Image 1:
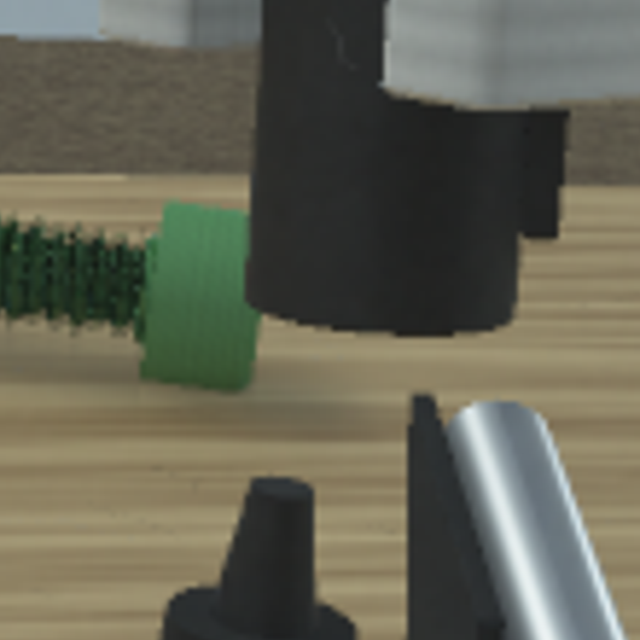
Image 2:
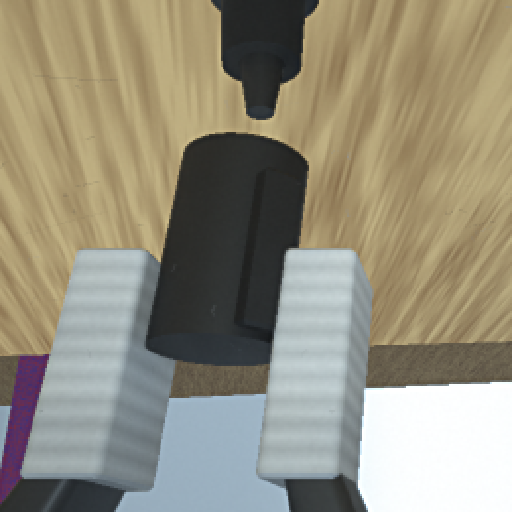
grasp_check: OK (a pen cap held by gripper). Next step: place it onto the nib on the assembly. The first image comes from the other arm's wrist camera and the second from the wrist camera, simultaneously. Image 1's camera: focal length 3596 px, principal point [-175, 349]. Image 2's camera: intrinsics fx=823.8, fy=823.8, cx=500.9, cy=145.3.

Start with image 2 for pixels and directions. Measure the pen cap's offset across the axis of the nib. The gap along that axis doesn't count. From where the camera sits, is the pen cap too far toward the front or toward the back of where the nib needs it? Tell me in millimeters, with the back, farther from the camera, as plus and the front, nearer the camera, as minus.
-6 mm

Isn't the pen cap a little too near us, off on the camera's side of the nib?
Yes

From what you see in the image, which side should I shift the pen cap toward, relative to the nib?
The right

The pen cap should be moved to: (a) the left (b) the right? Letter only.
b

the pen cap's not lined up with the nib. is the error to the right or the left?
to the left

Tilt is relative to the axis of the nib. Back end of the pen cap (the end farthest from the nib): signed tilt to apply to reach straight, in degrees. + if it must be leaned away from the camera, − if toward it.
-2°

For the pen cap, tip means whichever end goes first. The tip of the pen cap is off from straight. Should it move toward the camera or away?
away

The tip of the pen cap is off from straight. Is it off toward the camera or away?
toward

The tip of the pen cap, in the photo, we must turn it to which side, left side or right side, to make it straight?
left

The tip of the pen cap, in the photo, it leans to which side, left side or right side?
right
